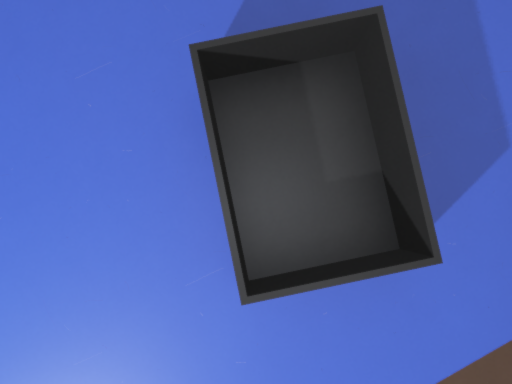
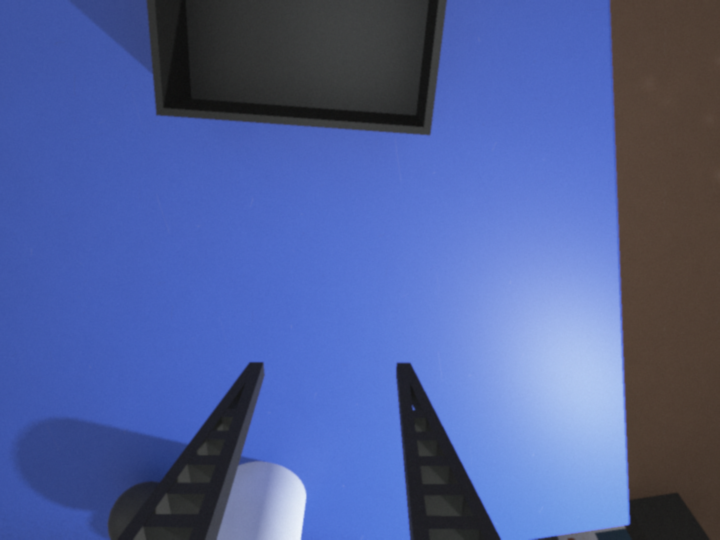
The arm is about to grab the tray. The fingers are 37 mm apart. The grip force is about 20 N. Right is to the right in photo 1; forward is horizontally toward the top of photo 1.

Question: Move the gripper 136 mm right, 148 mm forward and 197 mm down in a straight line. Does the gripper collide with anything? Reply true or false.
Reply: true
